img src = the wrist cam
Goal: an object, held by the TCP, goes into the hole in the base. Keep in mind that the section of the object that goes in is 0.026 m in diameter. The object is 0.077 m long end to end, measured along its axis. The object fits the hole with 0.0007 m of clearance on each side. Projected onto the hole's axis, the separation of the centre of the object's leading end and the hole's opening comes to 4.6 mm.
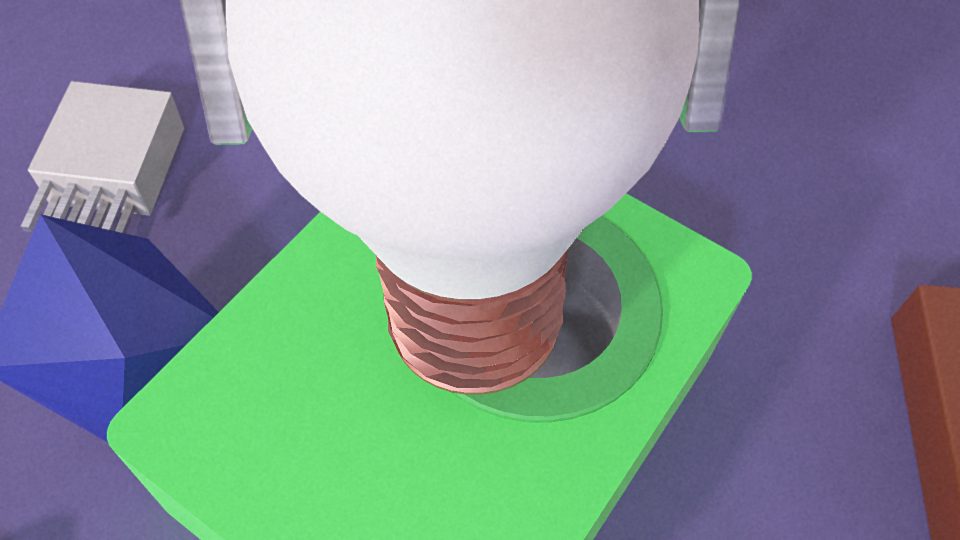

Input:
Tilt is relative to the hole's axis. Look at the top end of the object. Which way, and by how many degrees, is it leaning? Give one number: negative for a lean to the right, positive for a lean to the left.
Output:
+3°
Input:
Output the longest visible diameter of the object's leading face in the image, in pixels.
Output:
158
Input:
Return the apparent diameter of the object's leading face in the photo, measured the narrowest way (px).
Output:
134
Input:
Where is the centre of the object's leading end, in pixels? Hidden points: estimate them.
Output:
(475, 322)
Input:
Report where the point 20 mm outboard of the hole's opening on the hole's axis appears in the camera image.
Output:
(546, 226)
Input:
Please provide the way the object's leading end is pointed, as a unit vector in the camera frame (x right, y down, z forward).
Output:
[0.02, 0.58, 0.82]
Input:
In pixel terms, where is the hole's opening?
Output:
(534, 298)
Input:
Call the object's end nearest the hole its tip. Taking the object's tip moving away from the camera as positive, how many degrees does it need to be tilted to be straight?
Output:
3°
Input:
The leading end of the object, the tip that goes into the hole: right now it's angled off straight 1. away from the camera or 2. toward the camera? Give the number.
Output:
2
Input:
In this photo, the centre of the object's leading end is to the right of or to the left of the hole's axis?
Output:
Left
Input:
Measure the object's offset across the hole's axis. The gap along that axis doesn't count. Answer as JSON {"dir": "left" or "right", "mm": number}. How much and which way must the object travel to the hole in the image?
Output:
{"dir": "right", "mm": 8.7}
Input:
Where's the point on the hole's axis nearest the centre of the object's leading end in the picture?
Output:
(537, 283)
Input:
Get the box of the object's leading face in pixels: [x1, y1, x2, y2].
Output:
[396, 258, 553, 392]
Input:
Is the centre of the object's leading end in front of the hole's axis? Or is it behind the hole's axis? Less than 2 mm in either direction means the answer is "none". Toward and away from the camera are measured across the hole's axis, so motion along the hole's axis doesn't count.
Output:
In front
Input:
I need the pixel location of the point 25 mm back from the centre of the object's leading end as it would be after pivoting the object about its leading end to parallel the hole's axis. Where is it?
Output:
(479, 226)
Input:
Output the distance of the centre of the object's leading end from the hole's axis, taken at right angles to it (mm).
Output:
11.7
